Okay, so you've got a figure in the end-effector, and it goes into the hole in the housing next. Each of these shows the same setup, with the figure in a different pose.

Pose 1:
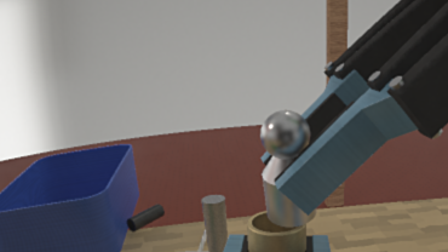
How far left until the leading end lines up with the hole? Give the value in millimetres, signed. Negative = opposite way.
5.8
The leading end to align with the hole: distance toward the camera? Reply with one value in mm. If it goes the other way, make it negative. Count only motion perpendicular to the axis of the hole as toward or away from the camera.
0.8
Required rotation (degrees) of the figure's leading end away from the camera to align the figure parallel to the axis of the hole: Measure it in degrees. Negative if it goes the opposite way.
-12
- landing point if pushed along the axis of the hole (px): (291, 220)
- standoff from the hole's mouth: 3.1 mm

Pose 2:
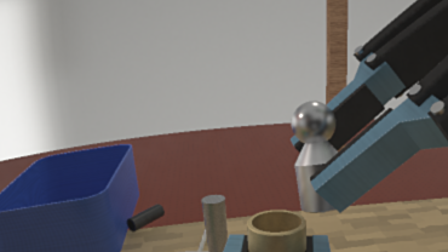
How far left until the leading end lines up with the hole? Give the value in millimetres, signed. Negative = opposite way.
18.7
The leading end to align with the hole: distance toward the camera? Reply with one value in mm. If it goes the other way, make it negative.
5.1
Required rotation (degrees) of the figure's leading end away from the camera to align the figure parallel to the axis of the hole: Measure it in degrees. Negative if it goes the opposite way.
11
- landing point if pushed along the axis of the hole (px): (325, 216)
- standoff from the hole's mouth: 3.8 mm

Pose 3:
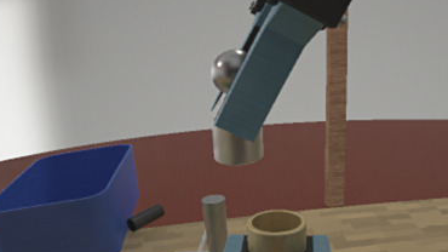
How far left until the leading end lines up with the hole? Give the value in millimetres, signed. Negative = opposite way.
-13.4
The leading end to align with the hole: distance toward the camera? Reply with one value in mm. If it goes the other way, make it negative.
10.7
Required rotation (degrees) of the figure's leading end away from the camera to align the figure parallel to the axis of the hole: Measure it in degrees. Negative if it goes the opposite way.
-4
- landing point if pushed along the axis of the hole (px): (241, 211)
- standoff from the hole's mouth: 23.0 mm

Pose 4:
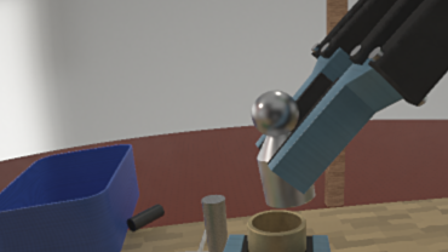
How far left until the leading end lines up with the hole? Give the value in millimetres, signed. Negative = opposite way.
5.5
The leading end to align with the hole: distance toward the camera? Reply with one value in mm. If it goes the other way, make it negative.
1.5
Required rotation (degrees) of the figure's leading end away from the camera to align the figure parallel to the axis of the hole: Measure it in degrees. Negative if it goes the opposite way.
2
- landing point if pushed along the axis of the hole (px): (291, 219)
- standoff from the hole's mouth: 8.5 mm
